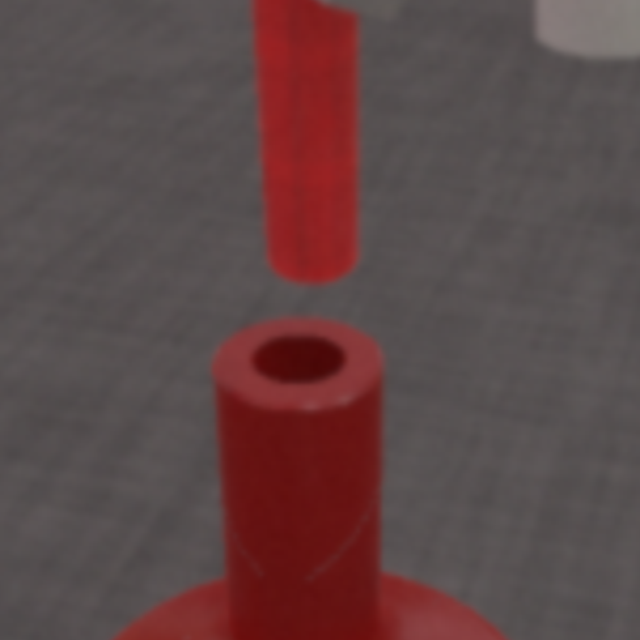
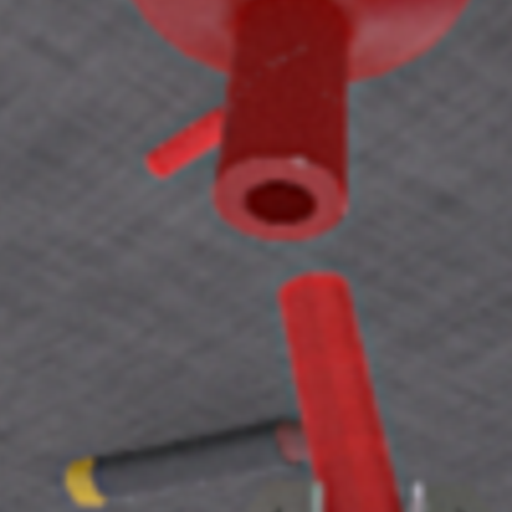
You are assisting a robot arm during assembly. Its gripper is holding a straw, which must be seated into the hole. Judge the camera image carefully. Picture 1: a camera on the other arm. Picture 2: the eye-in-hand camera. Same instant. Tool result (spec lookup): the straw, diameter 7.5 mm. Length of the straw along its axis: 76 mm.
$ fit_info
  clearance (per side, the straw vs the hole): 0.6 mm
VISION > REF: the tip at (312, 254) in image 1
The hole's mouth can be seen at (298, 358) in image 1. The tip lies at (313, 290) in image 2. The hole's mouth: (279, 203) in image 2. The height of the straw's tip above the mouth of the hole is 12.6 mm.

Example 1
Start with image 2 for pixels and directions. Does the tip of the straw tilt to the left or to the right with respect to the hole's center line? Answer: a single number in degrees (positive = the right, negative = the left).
-11
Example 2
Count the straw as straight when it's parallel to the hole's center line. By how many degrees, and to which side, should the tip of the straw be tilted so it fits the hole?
11° to the right
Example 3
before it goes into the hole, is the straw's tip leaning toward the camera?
yes
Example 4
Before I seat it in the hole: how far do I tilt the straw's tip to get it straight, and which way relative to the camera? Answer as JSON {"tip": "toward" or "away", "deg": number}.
{"tip": "away", "deg": 5}
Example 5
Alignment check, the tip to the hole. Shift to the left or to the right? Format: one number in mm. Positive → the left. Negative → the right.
4.2
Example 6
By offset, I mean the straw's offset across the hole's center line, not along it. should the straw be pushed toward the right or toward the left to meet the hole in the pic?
toward the left
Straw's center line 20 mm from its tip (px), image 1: (306, 40)
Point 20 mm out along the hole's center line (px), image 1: (294, 150)
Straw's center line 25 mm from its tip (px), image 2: (358, 494)
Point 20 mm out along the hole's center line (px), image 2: (270, 343)
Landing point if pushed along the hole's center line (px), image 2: (316, 205)
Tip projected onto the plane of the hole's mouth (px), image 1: (314, 382)
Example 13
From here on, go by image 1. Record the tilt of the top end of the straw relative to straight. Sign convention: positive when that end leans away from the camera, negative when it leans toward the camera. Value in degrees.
-12°
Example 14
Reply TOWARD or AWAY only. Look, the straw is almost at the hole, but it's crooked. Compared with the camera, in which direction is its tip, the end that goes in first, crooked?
AWAY
